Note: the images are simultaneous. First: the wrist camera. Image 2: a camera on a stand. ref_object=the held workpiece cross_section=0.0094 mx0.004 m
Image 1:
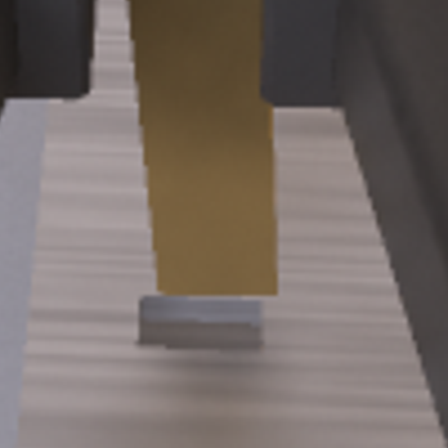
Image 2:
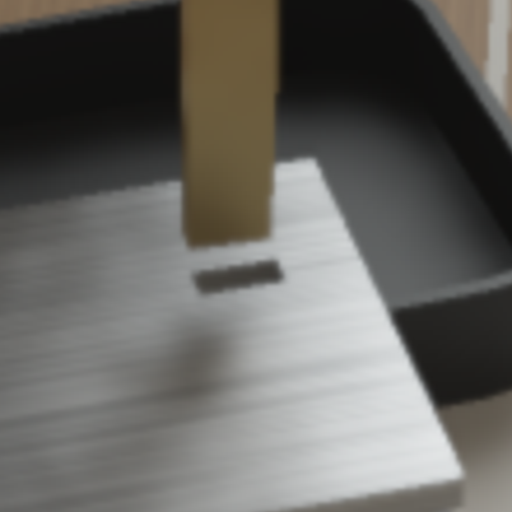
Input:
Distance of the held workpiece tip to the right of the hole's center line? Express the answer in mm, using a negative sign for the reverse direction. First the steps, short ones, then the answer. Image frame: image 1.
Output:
Tip at (218, 272), hole at (200, 323)
Gap along the axis ≈ 6.5 mm
Pushed straight in, it lands at (217, 312)
Its miss has a component of 16.5 px to the right
Scale that way ≈ 12.37 px/mm
Offset = 16.5 / 12.37 = 1.3 mm
Answer: +1.3

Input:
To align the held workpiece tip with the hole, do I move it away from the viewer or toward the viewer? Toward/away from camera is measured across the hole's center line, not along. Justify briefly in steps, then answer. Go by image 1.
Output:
Image 1: tip at (218, 272), hole at (200, 323)
Image 2: tip at (226, 235), hole at (238, 277)
Let g be the gap along the axis, d the offset away from image 1's camera, and s the offset to the right in image 1
s ≈ 1.3 mm
In image 1 it looks 3.9 mm out along the axis: 0.48 g + 0.88 d - 0.01 s = 3.9
In image 2 it looks 4.6 mm out along the axis: 0.82 g - 0.56 d - 0.13 s = 4.6
Solving: g = 6.4 mm, d = 0.9 mm
Answer: Toward

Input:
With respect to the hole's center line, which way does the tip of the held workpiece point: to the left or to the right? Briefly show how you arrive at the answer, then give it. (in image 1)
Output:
Tip at (218, 272)
30 mm back along its center line: (203, 51)
If it were straight, that would be at (224, 53)
The difference has a component of 21.4 px to the left
At about 14.36 px/mm, that's 21.4 / 14.36 = 1.5 mm
Its upper end leans asin(1.5 / 30) = 3° that way, so its tip points to the right
Answer: Right

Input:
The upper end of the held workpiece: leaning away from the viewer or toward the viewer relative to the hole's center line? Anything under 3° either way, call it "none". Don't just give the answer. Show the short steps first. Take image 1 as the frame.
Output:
Tip at (218, 272)
30 mm back along its center line: (203, 51)
If it were straight, that would be at (224, 53)
The difference has a component of 1.4 px away from the viewer
At about 11.93 px/mm, that's 1.4 / 11.93 = 0.1 mm
Its upper end leans asin(0.1 / 30) = 0° that way
Answer: none
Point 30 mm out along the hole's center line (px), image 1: (204, 116)
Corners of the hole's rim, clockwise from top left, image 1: (140, 294), (262, 299), (261, 352), (137, 347)
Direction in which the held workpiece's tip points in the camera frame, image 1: [0.06, 0.69, 0.72]
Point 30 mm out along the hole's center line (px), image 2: (227, 39)
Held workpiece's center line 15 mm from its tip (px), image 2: (227, 116)
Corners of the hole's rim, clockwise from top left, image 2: (189, 272), (276, 258), (286, 281), (199, 296)
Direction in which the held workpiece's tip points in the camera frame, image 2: [-0.02, 0.73, 0.69]
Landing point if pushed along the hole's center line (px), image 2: (228, 284)
